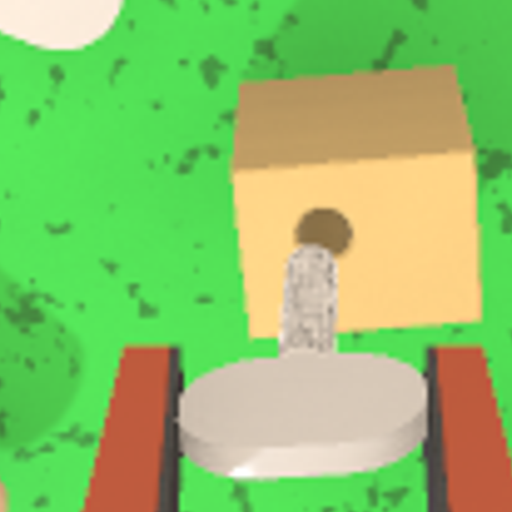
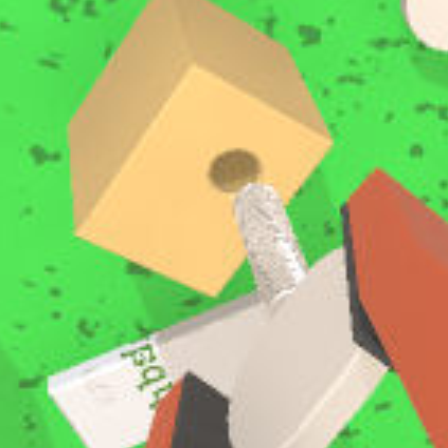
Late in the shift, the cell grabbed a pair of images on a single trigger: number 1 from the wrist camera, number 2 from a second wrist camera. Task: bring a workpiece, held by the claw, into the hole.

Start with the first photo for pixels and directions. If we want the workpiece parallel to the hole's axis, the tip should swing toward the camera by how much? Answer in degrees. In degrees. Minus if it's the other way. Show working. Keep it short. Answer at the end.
If it were straight, the workpiece would be seen about 25° from end-on
It's seen about 26° from end-on
Its rear end leans 26 - 25 = 1° away from the camera, so its tip points toward the camera
Final answer: -1

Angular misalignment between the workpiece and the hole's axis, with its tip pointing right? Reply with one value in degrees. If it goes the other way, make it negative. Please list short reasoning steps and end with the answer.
Tip at [311, 268]
30 mm back along its center line: [303, 405]
If it were straight, that would be at [313, 397]
The difference has a component of 9.8 px left
At about 10.33 px/mm, that's 9.8 / 10.33 = 0.9 mm
Its rear end leans asin(0.9 / 30) = 2° that way, so its tip points right
Final answer: 2

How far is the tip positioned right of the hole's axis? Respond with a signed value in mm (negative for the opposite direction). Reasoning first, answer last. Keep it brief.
Tip at [311, 268], hole at [324, 235]
Gap along the axis ≈ 9.4 mm
Pushed straight in, it lands at [311, 234]
Its miss has a component of 13.1 px left
Scale that way ≈ 8.53 px/mm
Offset = 13.1 / 8.53 = 1.5 mm
Final answer: -1.5
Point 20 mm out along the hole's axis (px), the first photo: [326, 310]
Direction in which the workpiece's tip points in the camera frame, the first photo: [0.03, -0.50, 0.87]
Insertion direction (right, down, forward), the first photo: [0.00, -0.47, 0.88]
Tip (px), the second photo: [256, 203]
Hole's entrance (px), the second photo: [235, 174]
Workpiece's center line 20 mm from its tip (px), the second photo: [288, 293]
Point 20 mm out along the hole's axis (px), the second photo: [263, 260]
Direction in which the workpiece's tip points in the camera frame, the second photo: [-0.20, -0.49, 0.85]
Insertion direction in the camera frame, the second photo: [-0.21, -0.53, 0.82]
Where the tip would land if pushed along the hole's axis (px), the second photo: [243, 166]
